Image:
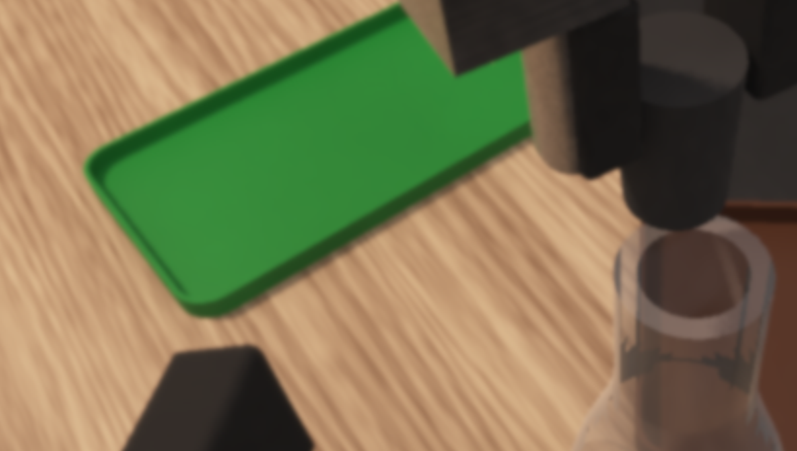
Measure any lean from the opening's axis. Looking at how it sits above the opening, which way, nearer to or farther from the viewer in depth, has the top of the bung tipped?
Toward the viewer
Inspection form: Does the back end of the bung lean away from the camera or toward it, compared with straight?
The back end leans 2.8° toward the camera.
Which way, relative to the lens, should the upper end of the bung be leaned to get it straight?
Away from the lens
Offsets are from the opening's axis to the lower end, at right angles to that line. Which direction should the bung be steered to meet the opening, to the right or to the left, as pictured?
It should be steered to the right.
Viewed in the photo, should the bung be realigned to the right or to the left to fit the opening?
Right
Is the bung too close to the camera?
No.
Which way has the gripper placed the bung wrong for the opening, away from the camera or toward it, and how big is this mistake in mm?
Away from the camera, 4.0 mm.
